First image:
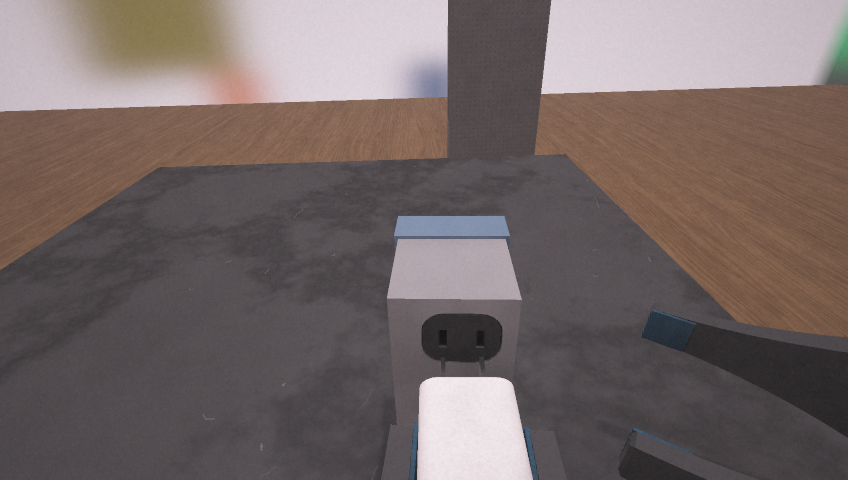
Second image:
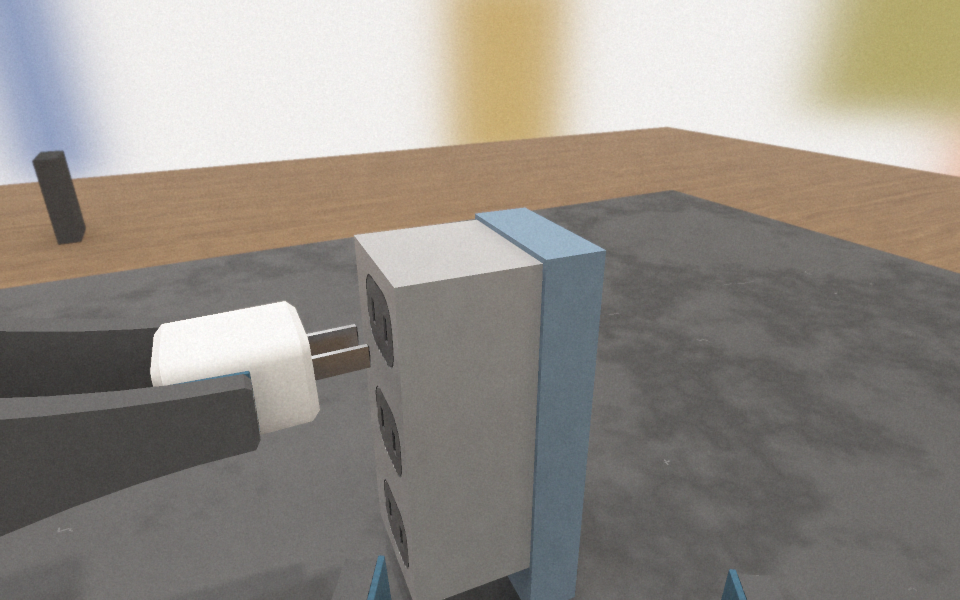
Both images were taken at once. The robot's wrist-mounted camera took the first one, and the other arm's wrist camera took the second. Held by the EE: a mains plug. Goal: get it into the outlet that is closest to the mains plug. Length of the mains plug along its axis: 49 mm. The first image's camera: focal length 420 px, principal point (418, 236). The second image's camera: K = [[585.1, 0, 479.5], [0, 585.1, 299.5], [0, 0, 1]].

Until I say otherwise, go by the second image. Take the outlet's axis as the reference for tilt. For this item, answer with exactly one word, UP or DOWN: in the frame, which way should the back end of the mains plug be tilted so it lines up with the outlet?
UP

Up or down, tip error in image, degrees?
Up 2°

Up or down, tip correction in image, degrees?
Down 2°

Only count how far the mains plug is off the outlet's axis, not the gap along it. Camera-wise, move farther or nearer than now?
Nearer

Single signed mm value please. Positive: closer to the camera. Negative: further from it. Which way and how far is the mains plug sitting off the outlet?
-2.9

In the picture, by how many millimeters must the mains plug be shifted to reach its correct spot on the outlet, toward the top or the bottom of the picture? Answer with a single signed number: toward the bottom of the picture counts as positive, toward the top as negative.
-5.7 mm

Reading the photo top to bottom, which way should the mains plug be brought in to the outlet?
Toward the top

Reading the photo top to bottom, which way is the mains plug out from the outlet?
Toward the bottom
